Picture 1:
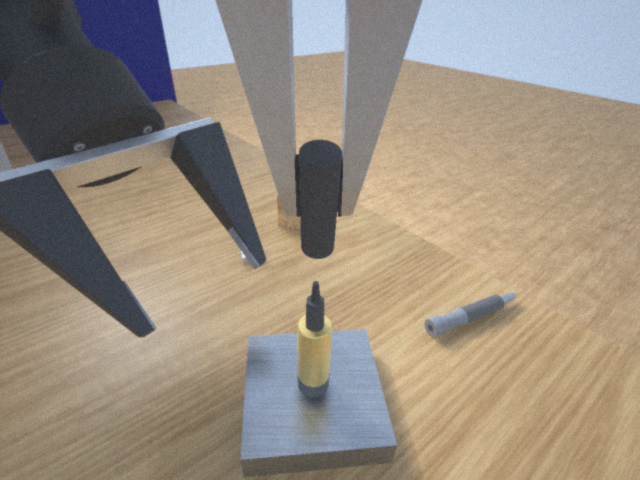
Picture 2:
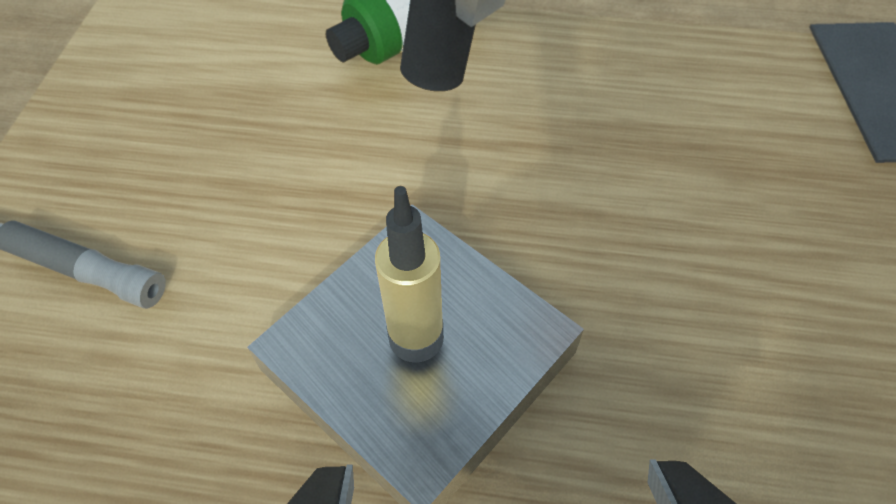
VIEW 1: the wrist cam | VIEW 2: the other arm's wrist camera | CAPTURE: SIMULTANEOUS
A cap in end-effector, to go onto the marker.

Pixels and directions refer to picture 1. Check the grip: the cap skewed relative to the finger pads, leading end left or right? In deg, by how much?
left, 1°
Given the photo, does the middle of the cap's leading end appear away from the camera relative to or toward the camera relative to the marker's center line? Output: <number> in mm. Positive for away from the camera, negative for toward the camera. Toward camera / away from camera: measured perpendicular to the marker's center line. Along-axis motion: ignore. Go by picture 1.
-10
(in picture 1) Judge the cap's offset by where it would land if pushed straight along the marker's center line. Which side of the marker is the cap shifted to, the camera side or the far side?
The camera side, 10 mm.
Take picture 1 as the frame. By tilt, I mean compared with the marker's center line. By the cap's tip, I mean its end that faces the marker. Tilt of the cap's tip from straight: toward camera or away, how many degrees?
Away, 15°
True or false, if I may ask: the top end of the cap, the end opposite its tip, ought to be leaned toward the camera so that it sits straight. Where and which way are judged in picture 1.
False
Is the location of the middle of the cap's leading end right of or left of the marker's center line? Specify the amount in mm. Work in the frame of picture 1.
0 mm
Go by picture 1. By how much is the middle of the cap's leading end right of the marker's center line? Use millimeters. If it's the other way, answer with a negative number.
0
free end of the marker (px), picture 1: (315, 282)
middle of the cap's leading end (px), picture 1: (317, 246)
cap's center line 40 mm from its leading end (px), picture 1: (320, 156)
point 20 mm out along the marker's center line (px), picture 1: (316, 244)
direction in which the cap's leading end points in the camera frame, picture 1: [-0.02, 0.64, 0.76]
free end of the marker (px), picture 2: (400, 190)
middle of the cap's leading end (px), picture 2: (431, 73)
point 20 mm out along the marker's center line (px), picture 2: (393, 125)
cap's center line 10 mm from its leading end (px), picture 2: (440, 25)
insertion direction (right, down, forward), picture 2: [0.01, 0.55, 0.83]
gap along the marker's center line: 26 mm
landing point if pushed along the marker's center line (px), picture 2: (435, 165)
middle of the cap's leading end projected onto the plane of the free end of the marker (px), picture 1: (316, 299)
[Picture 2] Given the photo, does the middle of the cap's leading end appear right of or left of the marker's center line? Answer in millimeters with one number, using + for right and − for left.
8
